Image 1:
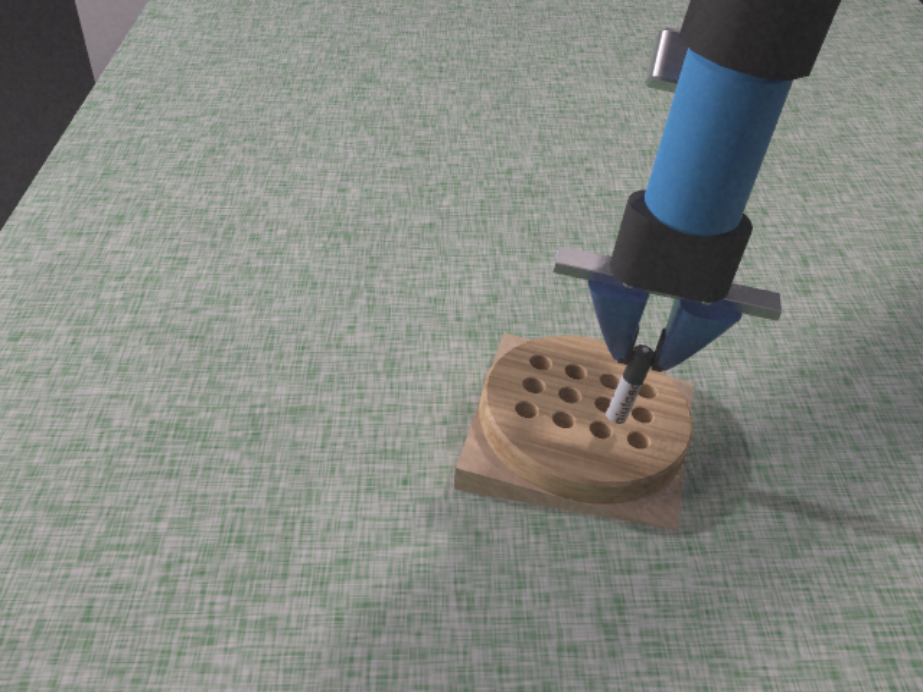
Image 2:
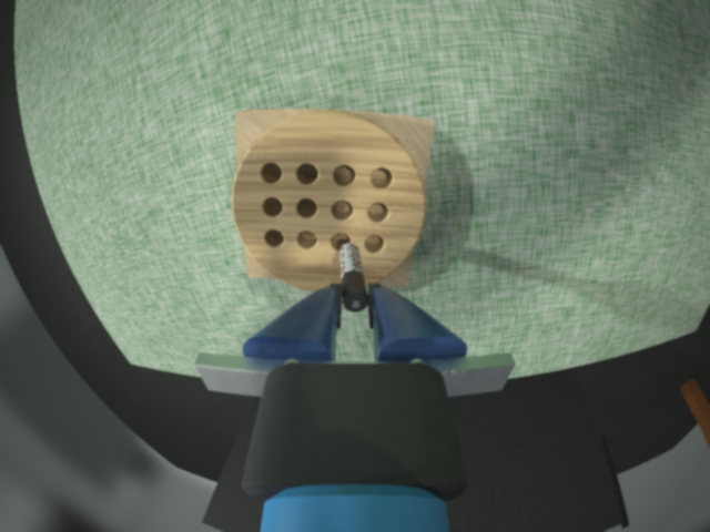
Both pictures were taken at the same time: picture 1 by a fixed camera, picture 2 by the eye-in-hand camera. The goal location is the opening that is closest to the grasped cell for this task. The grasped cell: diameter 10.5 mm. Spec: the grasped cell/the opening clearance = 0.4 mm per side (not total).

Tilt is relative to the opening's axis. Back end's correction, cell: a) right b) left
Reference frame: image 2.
b

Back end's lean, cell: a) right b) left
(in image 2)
a

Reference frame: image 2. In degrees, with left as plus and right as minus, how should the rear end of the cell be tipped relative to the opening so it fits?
+4°

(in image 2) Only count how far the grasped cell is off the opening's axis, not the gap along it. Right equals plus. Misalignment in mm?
5.1 mm

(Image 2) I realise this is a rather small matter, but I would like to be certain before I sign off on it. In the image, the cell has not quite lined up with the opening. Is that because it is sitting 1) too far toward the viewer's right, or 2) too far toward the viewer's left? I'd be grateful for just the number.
1
